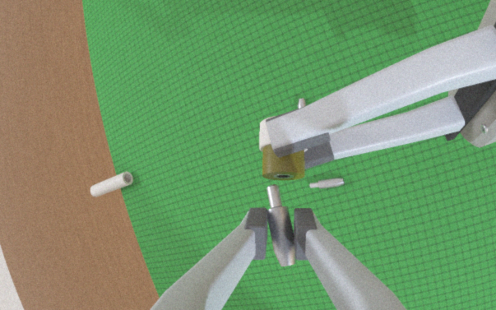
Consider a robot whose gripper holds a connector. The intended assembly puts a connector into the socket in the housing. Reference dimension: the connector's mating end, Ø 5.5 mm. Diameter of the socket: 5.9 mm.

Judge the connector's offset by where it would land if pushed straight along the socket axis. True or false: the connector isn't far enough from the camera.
False

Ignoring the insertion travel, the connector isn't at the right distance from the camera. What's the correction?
Bring it closer to the camera.

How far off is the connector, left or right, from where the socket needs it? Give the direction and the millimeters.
5 mm left

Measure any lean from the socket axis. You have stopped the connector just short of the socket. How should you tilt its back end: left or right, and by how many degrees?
Left, 11.9°

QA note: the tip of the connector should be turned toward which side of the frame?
Right

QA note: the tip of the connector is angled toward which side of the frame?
Left
